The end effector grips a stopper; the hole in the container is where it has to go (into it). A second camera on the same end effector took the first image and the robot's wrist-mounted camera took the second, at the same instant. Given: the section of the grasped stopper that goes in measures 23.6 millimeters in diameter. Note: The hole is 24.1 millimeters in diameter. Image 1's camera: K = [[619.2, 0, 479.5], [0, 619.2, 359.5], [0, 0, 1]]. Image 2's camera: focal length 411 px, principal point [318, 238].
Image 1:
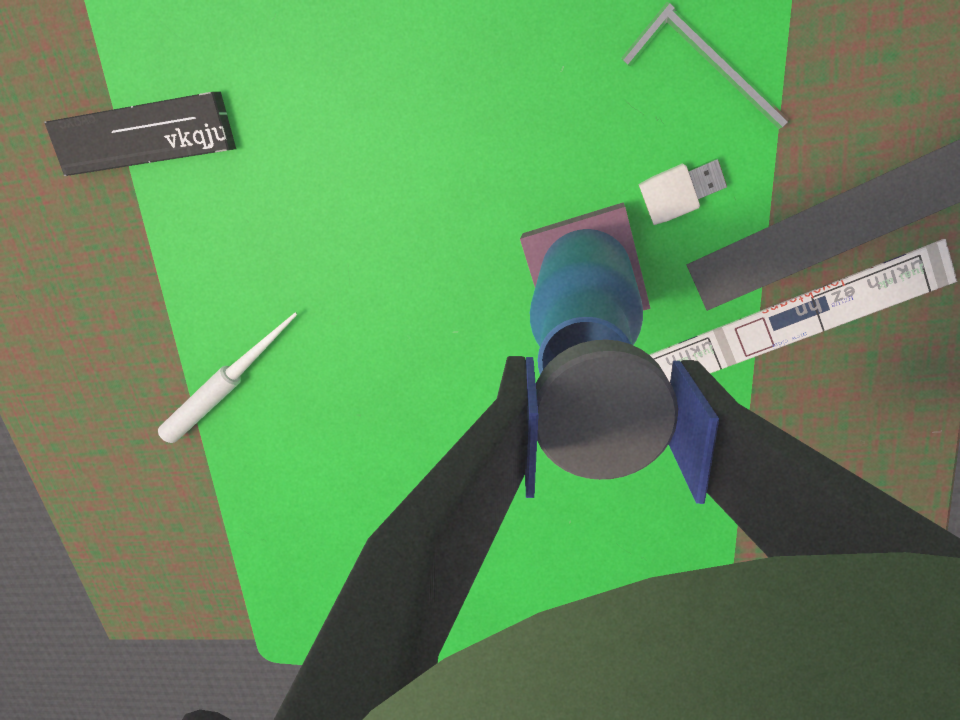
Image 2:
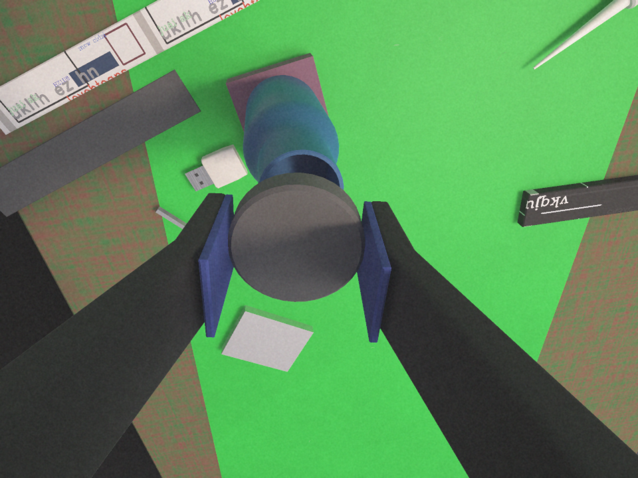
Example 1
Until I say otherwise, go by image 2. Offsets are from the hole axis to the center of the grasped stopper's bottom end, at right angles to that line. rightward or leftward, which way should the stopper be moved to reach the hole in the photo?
rightward
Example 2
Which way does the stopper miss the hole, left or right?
left
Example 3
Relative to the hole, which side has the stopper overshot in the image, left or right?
Left
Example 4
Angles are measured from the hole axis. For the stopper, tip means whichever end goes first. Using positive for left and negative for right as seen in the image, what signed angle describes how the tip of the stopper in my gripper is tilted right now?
-6°
